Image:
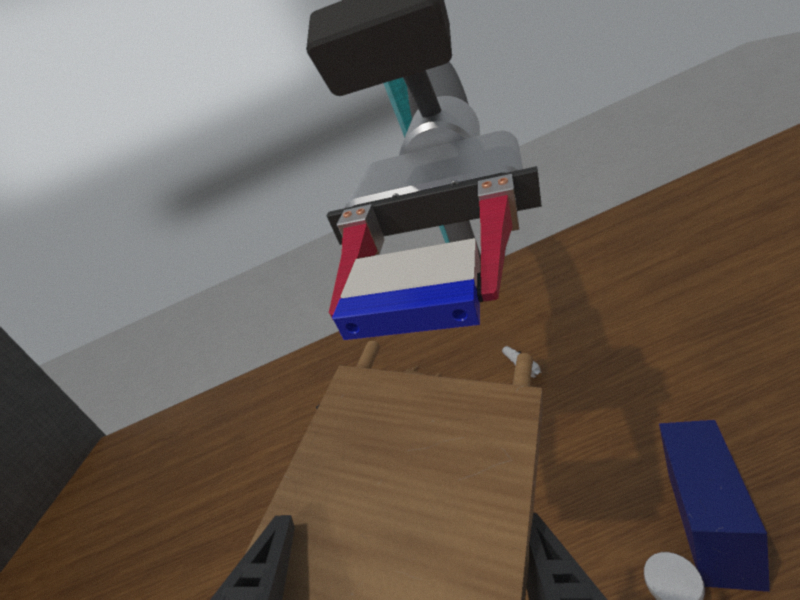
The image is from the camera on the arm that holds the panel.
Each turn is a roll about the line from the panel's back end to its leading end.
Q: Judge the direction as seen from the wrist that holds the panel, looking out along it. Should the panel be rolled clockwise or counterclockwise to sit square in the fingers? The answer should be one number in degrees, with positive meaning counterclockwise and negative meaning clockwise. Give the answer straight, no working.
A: -15

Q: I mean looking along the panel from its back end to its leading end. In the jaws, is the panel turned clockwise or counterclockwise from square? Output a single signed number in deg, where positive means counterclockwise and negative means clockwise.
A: 15
